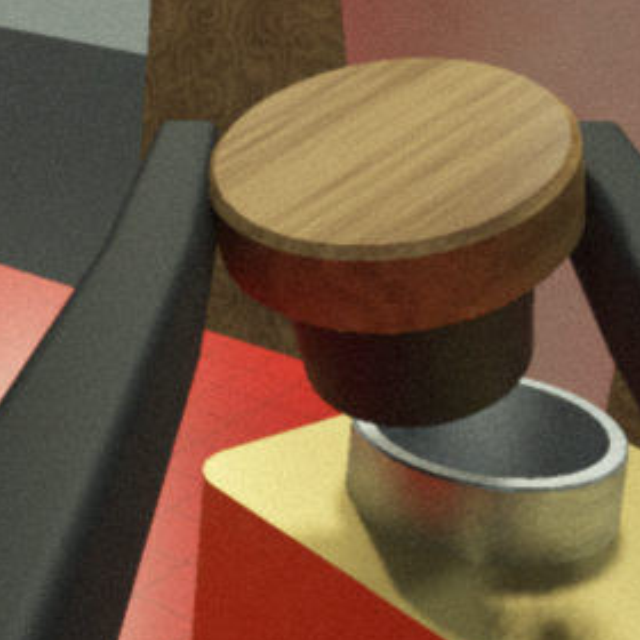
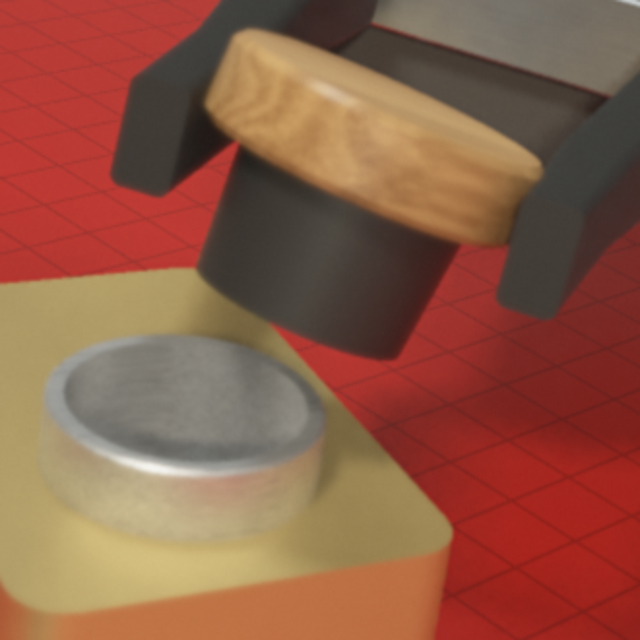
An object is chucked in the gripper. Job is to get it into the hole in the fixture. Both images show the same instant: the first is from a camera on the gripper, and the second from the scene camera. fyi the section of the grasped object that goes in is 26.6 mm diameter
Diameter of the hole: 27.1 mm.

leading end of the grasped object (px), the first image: (417, 348)
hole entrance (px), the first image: (488, 422)
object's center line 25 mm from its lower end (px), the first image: (390, 149)
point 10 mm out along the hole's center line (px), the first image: (498, 339)
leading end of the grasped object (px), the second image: (298, 310)
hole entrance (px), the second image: (186, 399)
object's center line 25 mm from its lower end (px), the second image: (390, 105)
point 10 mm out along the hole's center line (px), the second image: (196, 319)
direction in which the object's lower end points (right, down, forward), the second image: [-0.41, 0.89, 0.17]
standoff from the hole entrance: 10.7 mm
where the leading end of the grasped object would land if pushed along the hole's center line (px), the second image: (286, 394)
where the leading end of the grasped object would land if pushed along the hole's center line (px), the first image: (408, 441)

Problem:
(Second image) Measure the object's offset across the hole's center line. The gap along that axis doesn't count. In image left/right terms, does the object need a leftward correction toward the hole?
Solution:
Yes

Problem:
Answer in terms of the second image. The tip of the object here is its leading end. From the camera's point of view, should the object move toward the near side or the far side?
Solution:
Toward the near side.

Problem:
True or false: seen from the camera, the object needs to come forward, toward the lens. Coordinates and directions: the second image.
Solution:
True

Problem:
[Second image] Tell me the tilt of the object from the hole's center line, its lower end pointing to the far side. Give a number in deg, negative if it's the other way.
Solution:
-14

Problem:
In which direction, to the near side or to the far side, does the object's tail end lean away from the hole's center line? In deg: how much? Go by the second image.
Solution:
far side, 14°

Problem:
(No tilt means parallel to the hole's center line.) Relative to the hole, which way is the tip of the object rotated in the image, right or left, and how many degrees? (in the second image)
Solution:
Left, 16 degrees

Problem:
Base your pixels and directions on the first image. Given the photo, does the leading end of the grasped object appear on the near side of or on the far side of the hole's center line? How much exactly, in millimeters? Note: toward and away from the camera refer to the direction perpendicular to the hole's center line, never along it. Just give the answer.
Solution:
near side, 7.8 mm
